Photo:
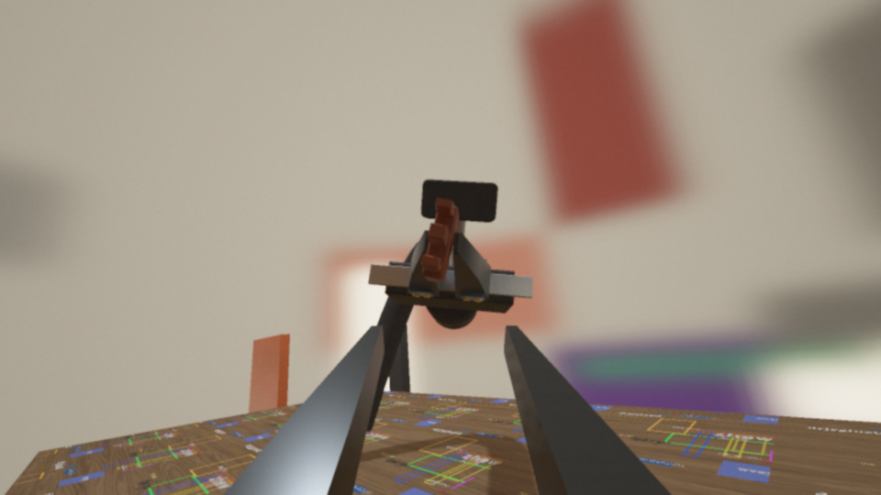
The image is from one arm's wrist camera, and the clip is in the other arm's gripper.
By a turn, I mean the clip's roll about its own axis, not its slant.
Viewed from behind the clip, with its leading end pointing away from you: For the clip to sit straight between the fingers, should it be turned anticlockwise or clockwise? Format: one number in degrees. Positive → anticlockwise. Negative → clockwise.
-8
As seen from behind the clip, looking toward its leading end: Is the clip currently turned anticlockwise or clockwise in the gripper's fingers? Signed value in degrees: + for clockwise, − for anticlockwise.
-8
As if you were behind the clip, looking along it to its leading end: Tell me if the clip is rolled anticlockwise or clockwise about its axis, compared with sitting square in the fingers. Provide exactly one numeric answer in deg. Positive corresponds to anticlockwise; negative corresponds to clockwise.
8
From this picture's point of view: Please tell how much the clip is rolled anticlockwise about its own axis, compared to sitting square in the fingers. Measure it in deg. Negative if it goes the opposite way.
-8
